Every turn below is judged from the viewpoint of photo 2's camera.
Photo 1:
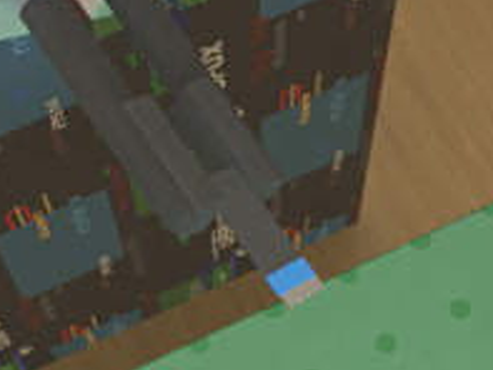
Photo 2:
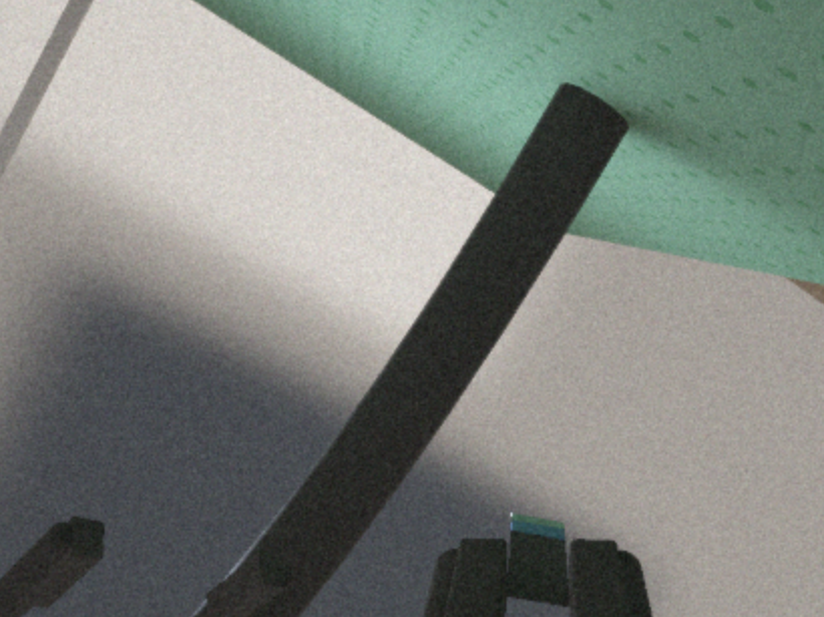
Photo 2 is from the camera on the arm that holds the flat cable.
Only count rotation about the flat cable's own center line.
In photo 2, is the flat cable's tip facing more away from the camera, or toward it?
Away

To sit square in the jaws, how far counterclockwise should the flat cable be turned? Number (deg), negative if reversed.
11
